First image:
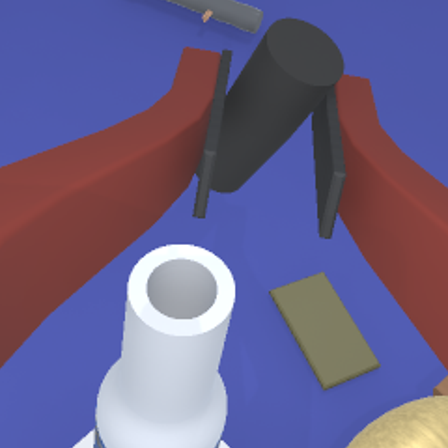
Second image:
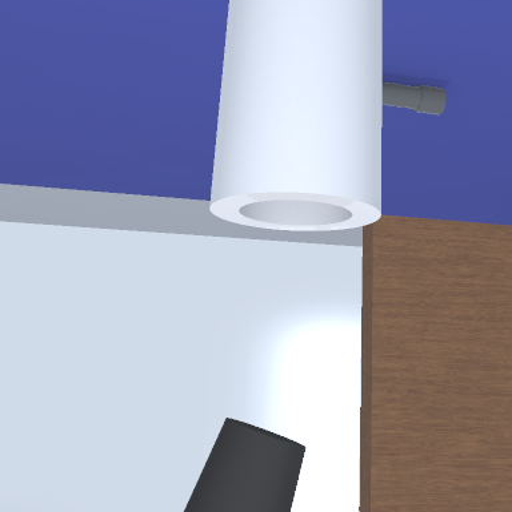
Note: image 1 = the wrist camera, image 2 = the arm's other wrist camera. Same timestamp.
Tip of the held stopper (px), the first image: (219, 169)
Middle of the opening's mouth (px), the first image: (182, 288)
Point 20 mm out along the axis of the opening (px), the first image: (194, 215)
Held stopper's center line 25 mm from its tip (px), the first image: (289, 73)
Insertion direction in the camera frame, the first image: [-0.17, 0.71, 0.68]
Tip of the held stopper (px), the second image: (266, 432)
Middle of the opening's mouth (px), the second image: (295, 213)
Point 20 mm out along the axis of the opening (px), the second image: (285, 417)
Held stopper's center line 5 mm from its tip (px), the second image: (248, 482)
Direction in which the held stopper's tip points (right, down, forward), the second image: [0.32, -0.87, 0.38]
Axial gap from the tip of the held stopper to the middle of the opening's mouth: 21.9 mm
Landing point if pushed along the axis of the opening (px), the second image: (277, 229)
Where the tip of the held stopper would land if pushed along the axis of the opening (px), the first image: (204, 249)

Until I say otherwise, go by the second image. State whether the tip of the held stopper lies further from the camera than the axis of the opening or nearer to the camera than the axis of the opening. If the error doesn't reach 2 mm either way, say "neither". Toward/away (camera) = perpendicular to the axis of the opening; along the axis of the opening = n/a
Further

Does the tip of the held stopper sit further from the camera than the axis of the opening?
Yes

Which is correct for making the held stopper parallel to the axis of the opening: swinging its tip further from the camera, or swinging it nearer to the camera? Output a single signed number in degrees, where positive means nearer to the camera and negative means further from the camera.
+1

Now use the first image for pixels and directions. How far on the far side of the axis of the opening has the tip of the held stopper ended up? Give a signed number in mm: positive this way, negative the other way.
+8.5

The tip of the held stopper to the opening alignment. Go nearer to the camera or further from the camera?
Nearer
